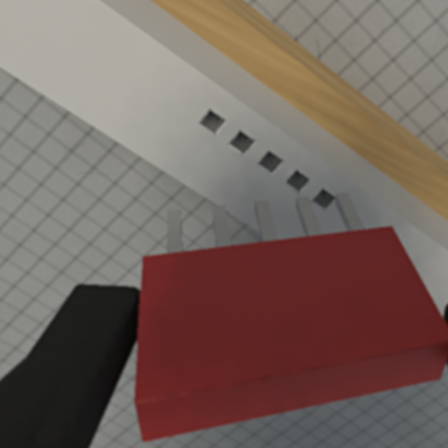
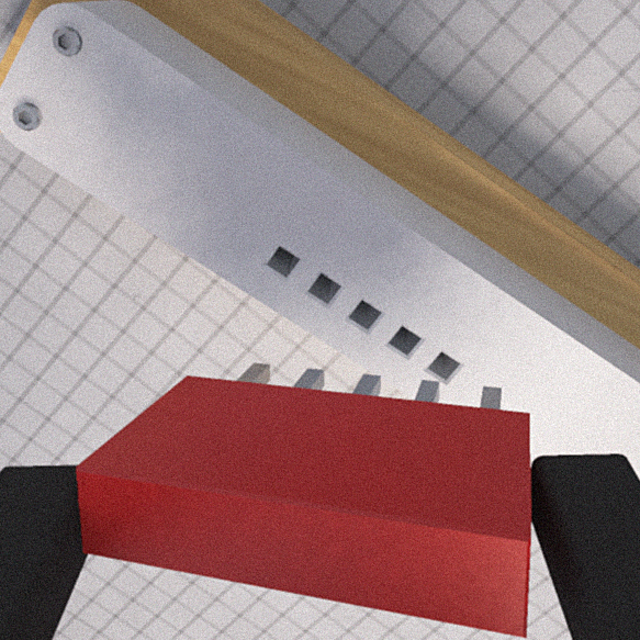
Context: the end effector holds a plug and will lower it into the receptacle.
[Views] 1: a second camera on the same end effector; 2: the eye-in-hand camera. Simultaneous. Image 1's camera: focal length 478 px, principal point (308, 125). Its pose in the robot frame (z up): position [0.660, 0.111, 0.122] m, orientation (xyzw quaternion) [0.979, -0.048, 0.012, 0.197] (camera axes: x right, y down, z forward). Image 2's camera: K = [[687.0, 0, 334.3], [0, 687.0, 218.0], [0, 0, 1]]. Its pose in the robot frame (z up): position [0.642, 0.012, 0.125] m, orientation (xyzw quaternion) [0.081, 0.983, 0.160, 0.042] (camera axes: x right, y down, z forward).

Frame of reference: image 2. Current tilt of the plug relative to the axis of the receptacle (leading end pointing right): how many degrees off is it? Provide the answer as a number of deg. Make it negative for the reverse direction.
12

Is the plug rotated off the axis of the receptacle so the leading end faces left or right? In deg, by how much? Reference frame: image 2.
12 degrees right

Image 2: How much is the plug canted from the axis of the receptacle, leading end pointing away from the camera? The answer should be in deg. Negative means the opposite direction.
9

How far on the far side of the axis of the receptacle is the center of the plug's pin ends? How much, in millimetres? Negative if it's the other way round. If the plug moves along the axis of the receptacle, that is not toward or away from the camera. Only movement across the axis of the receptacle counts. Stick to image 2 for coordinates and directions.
0.5

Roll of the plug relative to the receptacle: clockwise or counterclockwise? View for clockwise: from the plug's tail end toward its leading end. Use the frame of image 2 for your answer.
Counterclockwise

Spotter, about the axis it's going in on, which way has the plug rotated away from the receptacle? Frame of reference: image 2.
Counterclockwise
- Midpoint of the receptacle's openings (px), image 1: (270, 163)
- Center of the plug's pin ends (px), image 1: (261, 205)
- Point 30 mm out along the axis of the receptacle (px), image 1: (265, 243)
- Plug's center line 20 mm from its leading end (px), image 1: (281, 289)
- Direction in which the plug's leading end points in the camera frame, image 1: [-0.24, -0.52, 0.82]
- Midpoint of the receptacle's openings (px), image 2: (365, 316)
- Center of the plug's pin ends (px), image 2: (372, 382)
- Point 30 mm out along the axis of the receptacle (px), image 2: (361, 429)
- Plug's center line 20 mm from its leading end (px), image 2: (332, 455)
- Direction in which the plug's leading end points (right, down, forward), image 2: [0.26, -0.17, 0.95]
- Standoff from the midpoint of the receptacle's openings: 18.9 mm
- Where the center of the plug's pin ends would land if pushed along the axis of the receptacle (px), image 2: (372, 319)
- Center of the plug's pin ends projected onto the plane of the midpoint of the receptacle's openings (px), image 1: (265, 160)

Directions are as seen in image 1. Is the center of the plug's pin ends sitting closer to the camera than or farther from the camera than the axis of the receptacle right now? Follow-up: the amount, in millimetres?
0.5 mm closer

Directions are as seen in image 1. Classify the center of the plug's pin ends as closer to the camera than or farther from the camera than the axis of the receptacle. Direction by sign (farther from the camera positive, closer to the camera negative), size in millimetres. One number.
-0.5
